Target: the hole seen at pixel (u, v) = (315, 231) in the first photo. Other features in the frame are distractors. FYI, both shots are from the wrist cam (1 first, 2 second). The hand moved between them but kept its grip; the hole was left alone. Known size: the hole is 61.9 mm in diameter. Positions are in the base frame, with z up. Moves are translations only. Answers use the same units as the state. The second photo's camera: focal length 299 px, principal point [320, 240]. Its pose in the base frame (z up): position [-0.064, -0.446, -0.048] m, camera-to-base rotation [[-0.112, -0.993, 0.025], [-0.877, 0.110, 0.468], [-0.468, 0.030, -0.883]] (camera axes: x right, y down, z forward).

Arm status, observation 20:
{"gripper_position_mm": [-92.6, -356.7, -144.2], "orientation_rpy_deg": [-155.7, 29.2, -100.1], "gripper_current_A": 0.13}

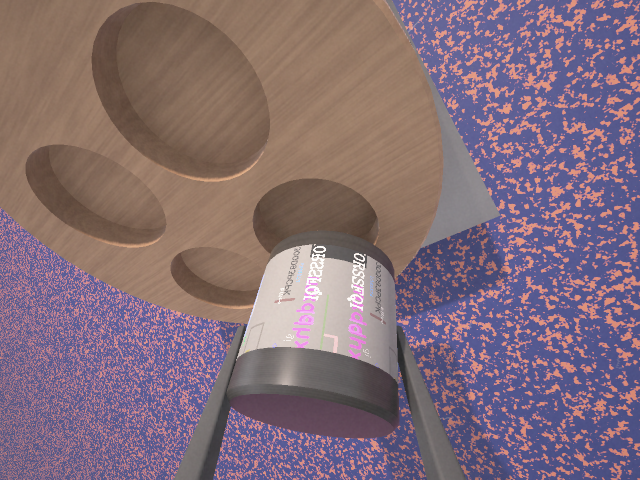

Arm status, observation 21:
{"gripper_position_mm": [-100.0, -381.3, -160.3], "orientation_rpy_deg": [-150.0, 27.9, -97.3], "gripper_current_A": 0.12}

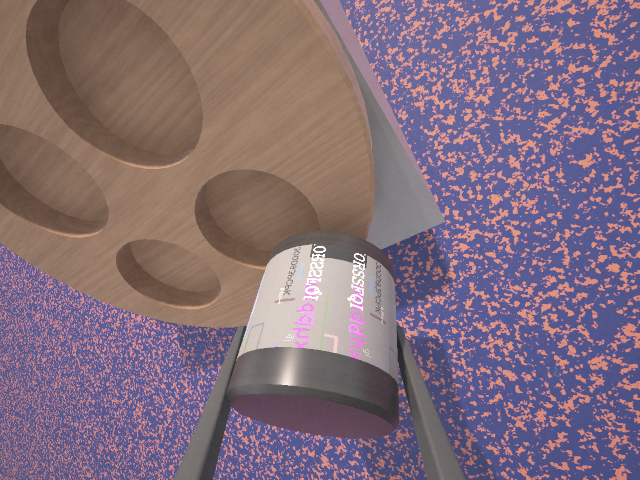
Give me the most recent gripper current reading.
0.12 A

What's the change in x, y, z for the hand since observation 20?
[-7.4, -24.6, -16.1]

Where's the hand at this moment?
[-100.0, -381.3, -160.3]
